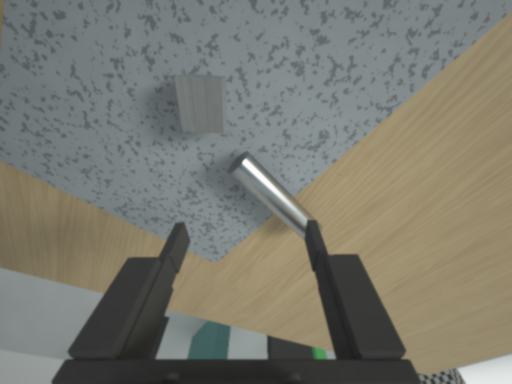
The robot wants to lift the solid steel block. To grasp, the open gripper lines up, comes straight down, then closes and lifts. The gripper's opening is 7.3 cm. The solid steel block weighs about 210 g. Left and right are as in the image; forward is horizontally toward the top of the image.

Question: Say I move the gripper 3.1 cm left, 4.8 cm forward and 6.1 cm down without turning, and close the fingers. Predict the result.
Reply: The fingers miss it, and close on air.
